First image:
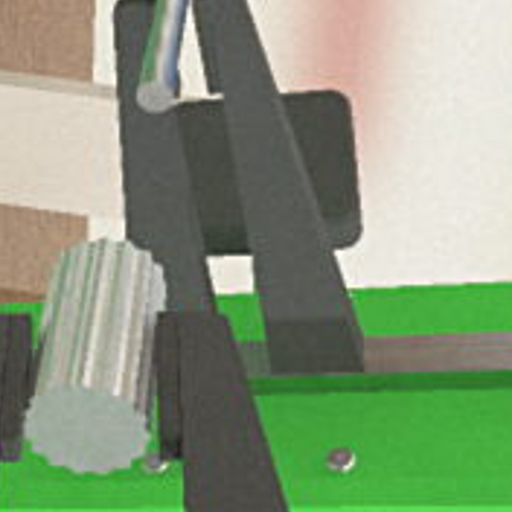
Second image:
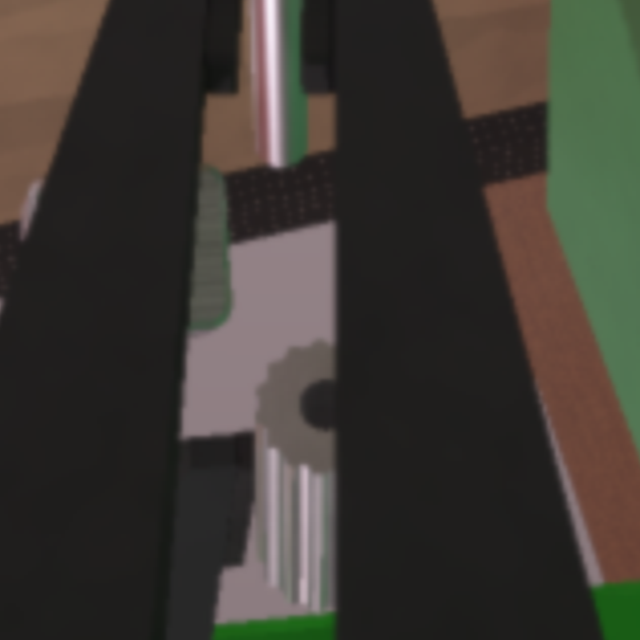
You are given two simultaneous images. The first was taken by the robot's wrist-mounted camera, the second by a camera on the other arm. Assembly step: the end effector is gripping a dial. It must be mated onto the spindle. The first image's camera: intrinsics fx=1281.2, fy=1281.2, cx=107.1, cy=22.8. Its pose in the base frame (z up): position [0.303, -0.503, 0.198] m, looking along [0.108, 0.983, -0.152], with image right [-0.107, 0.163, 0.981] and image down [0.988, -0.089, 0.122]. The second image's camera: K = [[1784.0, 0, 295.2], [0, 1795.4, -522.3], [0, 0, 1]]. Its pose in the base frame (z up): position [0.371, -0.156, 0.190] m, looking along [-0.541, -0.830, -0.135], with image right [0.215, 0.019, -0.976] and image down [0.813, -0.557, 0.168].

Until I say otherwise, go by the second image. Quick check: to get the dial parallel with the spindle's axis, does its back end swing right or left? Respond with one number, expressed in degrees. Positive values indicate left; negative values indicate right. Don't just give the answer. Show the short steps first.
Leading end at (326, 405)
20 mm back along its center line: (323, 524)
If it were straight, that would be at (326, 515)
The difference has a component of 3.1 px left
At about 9.63 px/mm, that's 3.1 / 9.63 = 0.3 mm
Its back end leans asin(0.3 / 20) = 1° that way, so its leading end points right
So: -1
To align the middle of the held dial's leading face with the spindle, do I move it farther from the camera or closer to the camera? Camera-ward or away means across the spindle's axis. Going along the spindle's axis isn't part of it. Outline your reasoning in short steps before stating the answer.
Leading end at (326, 405), spindle at (281, 143)
Gap along the axis ≈ 29.0 mm
Pushed straight on, it lands at (325, 218)
Its miss has a component of 75.3 px closer to the camera
Scale that way ≈ 9.51 px/mm
Offset = 75.3 / 9.51 = 7.9 mm
So: Farther
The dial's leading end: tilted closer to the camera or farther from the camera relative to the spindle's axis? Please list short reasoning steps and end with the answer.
Leading end at (326, 405)
20 mm back along its center line: (323, 524)
If it were straight, that would be at (326, 515)
The difference has a component of 8.7 px closer to the camera
At about 9.92 px/mm, that's 8.7 / 9.92 = 0.9 mm
Its back end leans asin(0.9 / 20) = 3° that way, so its leading end points farther from the camera
So: Farther
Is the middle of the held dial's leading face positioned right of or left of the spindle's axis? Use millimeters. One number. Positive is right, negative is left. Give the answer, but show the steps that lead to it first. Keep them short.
Leading end at (326, 405), spindle at (281, 143)
Gap along the axis ≈ 29.0 mm
Pushed straight on, it lands at (325, 218)
Its miss has a component of 42.8 px right
Scale that way ≈ 10.95 px/mm
Offset = 42.8 / 10.95 = 3.9 mm
So: 3.9
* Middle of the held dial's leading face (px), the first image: (108, 280)
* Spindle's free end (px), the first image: (154, 97)
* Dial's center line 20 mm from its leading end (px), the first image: (88, 407)
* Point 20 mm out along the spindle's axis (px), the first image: (138, 182)
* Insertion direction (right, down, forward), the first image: [0.13, -0.49, 0.86]
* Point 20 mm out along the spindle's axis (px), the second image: (284, 275)
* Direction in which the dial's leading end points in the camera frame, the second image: [0.00, -0.87, -0.49]
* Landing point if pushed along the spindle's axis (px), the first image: (135, 145)
